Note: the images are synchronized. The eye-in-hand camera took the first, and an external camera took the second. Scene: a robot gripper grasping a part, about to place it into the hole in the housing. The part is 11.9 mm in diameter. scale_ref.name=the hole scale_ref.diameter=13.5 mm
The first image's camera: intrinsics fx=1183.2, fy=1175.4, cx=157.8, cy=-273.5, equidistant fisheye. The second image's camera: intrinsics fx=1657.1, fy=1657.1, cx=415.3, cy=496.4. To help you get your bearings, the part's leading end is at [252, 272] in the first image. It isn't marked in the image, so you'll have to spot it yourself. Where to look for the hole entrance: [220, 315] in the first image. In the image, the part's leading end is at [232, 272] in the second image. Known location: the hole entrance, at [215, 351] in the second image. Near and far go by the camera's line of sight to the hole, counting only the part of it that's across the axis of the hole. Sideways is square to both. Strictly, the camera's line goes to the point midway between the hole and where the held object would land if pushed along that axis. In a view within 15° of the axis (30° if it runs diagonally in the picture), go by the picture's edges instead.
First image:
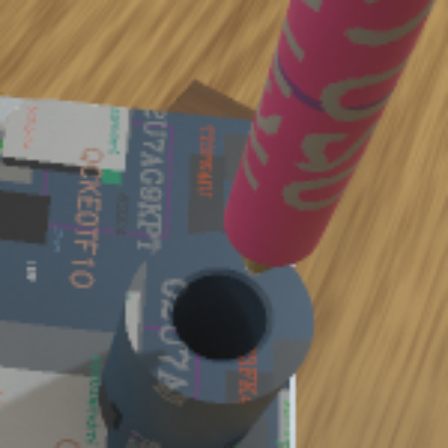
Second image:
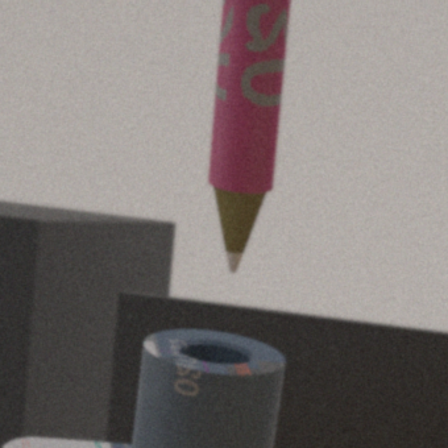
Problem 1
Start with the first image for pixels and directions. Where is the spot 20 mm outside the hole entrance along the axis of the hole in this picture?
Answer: [248, 261]
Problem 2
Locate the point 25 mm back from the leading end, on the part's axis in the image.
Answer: [286, 190]
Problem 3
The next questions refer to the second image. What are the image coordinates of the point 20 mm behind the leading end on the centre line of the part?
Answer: [242, 166]
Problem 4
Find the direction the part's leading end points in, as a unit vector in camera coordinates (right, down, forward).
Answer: [-0.13, 0.92, 0.38]
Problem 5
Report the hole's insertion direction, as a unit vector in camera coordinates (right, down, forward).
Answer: [-0.17, 0.92, 0.36]
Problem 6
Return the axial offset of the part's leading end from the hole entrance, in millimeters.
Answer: 15.6
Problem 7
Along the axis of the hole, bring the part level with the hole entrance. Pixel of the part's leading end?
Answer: [222, 351]
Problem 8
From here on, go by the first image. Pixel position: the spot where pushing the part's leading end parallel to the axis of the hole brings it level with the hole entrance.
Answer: [230, 313]
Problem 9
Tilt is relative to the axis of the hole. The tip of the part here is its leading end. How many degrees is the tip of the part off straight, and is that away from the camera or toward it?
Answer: 2°, away from the camera
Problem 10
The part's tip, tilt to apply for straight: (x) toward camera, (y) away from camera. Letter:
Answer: x
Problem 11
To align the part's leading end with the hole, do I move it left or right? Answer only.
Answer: left
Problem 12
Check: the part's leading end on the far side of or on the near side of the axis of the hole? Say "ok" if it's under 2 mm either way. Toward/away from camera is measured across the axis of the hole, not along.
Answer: ok
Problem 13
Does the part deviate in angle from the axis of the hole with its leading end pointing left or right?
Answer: right
